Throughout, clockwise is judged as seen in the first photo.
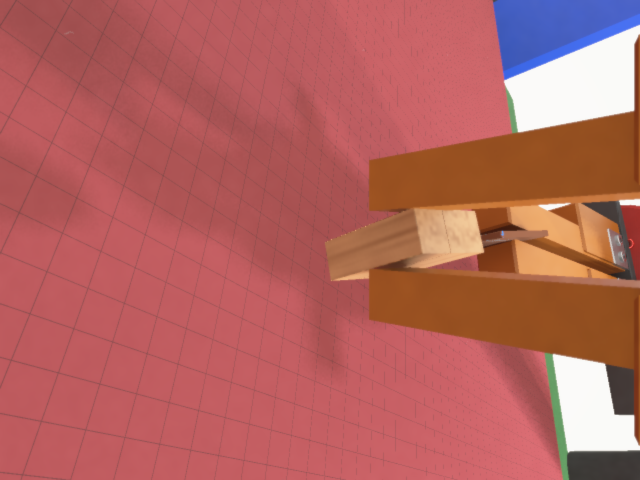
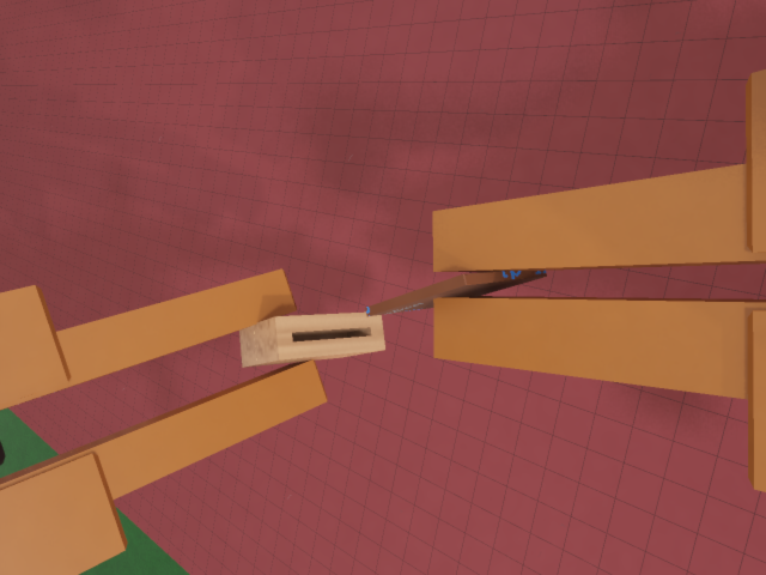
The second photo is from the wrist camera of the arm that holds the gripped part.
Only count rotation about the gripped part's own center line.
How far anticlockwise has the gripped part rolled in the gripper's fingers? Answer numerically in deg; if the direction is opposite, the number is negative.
-4.0
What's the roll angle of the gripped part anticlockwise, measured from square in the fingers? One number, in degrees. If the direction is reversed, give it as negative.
-4.0
